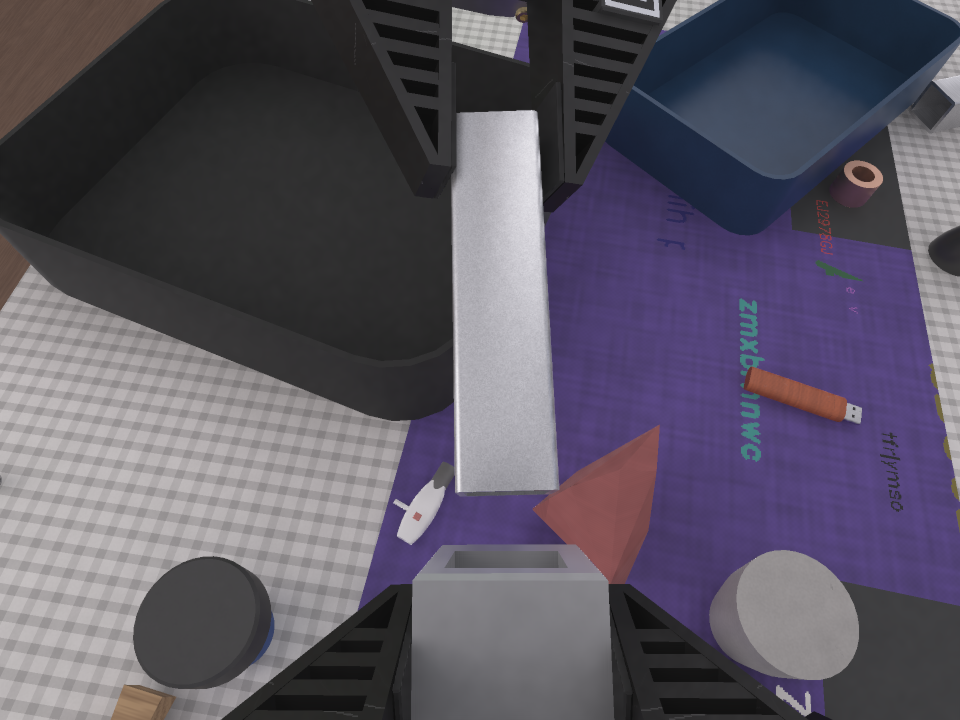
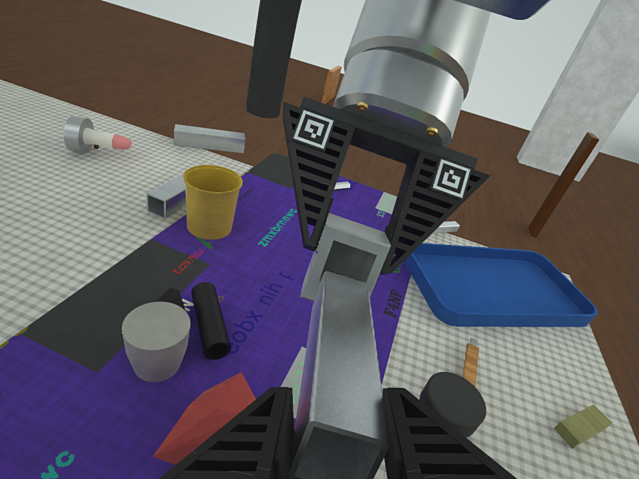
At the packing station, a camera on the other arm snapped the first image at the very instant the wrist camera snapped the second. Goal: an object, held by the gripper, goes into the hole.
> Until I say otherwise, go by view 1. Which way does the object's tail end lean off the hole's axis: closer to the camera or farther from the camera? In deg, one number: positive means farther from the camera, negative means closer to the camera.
5.0

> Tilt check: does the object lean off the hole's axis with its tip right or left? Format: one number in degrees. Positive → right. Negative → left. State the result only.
1.1

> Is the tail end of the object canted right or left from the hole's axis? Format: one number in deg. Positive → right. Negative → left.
-1.1

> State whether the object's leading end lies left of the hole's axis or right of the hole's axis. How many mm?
Right, 0.3 mm

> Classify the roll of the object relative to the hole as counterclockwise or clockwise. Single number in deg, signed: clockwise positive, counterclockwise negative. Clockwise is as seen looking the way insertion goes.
-1.4

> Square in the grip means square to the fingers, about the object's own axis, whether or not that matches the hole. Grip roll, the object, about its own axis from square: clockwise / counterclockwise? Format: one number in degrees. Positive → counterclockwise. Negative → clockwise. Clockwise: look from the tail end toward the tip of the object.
-18.5

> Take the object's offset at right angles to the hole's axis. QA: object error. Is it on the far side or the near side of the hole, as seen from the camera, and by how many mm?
Far side, 9.9 mm

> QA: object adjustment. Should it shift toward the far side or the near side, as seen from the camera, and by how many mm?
Near side, 9.9 mm
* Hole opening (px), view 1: [506, 558]
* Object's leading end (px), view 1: [506, 493]
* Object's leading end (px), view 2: [339, 296]
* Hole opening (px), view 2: [347, 268]
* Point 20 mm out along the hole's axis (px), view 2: [348, 284]
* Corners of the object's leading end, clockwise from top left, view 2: [324, 270], [369, 283], [354, 322], [311, 309]
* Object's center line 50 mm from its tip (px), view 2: [338, 371]
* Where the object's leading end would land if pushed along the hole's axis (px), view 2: [339, 287]
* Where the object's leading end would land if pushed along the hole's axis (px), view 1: [507, 551]
